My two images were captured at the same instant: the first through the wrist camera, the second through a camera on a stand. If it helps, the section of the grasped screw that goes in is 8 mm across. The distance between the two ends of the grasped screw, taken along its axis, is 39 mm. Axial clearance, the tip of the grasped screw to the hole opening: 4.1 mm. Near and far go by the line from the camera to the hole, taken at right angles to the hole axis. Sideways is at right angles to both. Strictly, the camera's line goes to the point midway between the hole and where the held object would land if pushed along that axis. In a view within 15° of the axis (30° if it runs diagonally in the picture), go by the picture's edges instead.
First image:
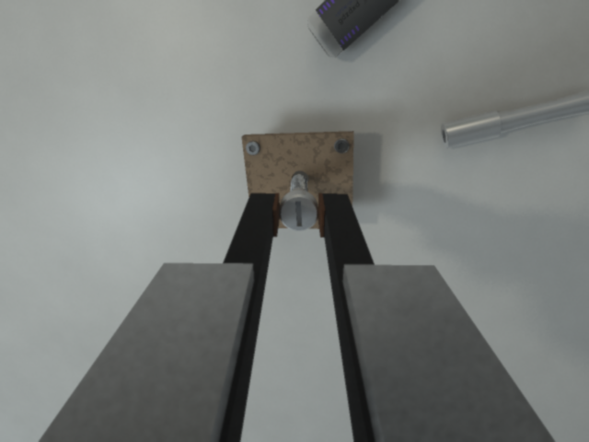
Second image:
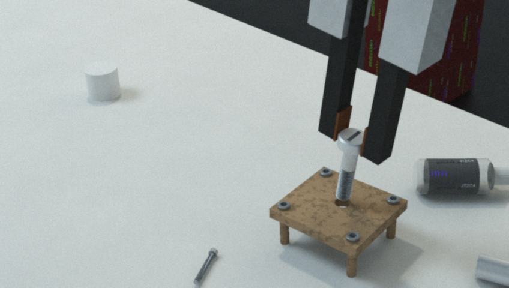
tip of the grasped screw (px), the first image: (299, 182)
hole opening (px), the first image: (300, 179)
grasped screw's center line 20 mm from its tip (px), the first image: (298, 196)
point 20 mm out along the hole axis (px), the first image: (294, 193)
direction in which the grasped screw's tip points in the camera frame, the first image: [0.01, -0.42, 0.91]
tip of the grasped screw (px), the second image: (343, 196)
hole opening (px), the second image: (342, 202)
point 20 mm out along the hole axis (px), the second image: (343, 170)
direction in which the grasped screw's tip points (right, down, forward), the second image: [-0.06, 0.79, 0.60]
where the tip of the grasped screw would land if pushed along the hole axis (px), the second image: (342, 202)
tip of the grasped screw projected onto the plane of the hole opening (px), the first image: (300, 179)

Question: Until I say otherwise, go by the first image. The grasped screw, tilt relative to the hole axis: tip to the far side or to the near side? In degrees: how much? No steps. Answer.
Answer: 3° to the far side

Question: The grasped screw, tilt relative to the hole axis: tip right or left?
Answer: left

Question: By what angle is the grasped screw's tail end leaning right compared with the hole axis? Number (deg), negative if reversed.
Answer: 7

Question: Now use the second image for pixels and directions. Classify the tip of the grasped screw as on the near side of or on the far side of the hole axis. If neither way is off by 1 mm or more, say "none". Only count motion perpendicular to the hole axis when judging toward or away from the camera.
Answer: none
